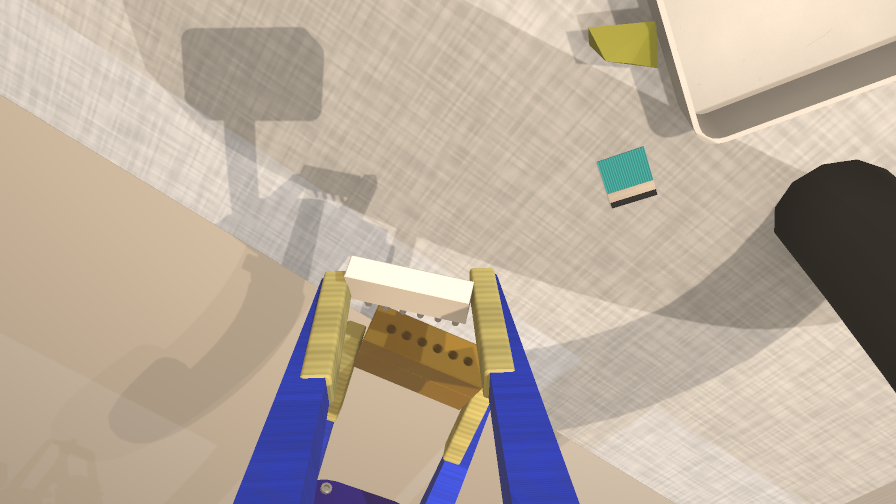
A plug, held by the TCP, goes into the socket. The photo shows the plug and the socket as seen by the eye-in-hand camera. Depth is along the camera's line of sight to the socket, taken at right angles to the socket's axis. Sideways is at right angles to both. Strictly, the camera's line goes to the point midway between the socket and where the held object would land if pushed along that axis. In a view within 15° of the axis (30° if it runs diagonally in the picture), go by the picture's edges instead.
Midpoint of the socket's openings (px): (430,344)
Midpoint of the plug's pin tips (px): (411,313)
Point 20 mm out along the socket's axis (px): (447,317)
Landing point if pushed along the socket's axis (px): (402,331)

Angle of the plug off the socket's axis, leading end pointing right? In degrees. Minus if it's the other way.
10.4

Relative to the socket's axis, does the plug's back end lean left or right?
Left

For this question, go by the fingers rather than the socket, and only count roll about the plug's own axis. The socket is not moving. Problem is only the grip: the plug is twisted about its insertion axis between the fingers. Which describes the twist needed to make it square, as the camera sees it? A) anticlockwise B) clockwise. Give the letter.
A

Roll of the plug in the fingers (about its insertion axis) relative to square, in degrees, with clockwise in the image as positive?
15.0°

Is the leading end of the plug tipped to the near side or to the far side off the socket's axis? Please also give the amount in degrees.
10.7 deg to the far side

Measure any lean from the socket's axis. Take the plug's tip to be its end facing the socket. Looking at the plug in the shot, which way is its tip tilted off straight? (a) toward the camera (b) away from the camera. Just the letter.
b

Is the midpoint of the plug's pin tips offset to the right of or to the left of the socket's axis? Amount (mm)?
9 mm left

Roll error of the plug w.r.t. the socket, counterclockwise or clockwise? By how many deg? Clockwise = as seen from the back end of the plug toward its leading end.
5.7 deg counterclockwise

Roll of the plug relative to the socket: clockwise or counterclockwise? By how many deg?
5.7 deg counterclockwise
